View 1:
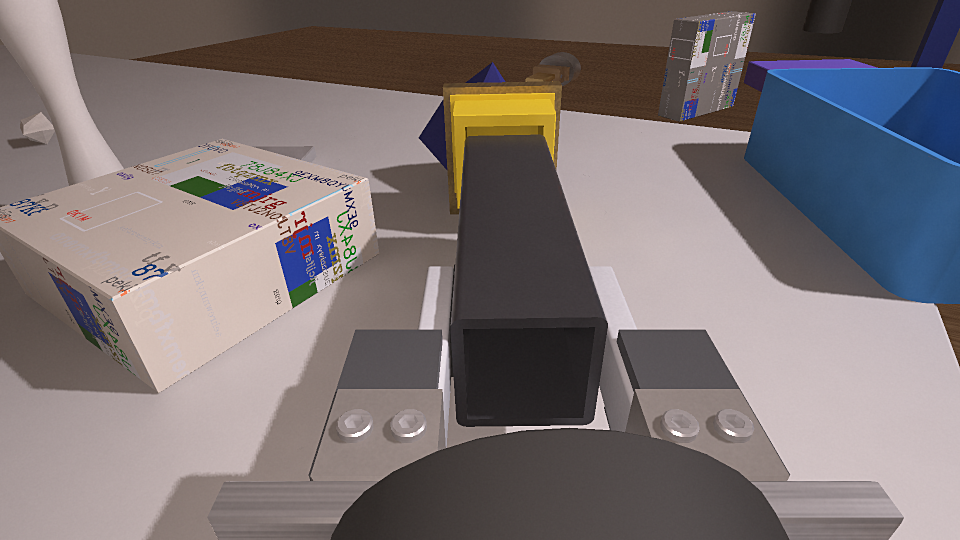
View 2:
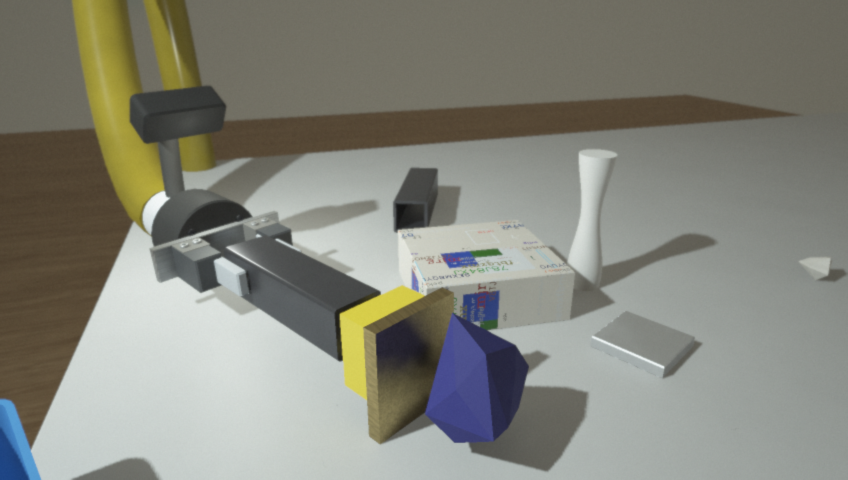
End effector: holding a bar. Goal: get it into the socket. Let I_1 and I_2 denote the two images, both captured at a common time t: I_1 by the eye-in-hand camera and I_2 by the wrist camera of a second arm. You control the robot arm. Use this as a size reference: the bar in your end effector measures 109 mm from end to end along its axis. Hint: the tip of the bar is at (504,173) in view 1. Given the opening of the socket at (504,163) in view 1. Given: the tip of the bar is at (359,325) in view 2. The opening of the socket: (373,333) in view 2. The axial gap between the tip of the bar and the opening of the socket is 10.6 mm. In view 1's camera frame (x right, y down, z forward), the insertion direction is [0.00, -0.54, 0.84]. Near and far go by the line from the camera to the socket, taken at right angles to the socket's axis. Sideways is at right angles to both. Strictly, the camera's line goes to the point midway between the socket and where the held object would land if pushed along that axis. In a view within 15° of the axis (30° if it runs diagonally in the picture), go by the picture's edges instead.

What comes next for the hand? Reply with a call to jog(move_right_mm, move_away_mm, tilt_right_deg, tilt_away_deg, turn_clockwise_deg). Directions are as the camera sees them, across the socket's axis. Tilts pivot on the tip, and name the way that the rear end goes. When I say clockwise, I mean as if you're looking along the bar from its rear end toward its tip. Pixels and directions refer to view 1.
jog(0.1, 0.0, 0, 0, 0)
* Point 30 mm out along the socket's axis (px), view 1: (507,194)
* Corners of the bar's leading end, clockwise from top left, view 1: (464,136), (546,134), (542,208), (467,209)
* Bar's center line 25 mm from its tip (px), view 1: (507,201)
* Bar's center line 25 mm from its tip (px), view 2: (329,308)
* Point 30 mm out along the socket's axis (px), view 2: (336,312)
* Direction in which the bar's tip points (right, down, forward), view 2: [0.72, 0.26, -0.64]
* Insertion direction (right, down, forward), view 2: [0.72, 0.26, -0.64]
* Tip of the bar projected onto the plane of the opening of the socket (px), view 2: (373,333)
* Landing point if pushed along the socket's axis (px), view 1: (503,163)
